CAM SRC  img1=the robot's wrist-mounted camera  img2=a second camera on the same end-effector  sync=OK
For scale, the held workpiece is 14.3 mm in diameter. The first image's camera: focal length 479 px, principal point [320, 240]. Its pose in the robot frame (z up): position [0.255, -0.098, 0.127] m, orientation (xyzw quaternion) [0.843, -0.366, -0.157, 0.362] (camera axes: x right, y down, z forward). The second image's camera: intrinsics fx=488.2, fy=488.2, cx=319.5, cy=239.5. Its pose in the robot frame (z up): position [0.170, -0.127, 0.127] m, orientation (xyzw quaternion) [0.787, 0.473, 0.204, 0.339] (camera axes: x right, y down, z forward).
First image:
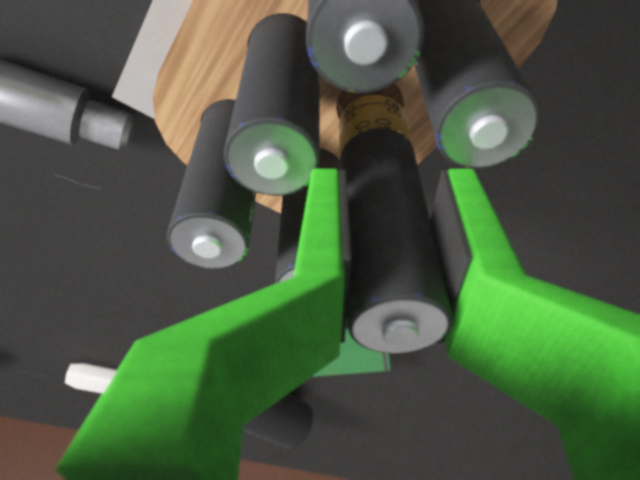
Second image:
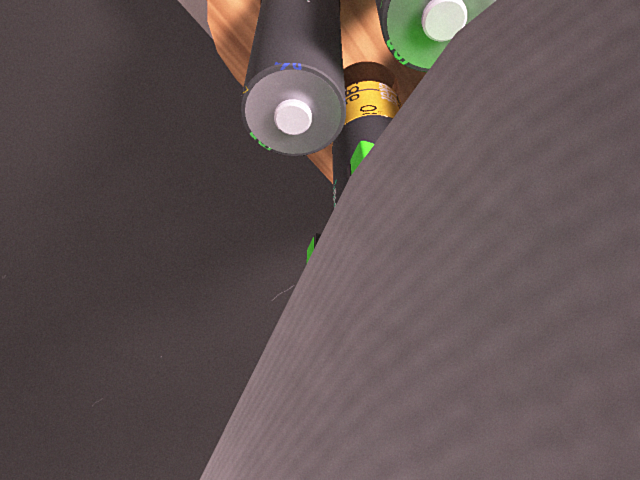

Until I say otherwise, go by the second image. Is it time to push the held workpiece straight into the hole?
Yes. It's lined up and straight, so slide it straight in.
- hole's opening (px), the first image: [369, 107]
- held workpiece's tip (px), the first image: [372, 124]
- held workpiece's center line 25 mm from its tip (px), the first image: [383, 205]
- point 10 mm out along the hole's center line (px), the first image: [373, 133]
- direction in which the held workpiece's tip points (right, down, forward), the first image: [0.00, -0.73, 0.69]
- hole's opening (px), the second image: [364, 94]
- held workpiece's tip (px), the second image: [366, 112]
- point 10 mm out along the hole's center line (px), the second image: [367, 121]
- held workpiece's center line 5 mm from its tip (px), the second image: [368, 126]
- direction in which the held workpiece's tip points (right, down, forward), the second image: [0.00, -0.73, 0.69]
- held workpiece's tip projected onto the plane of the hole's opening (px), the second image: [364, 94]
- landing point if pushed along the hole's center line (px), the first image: [370, 107]
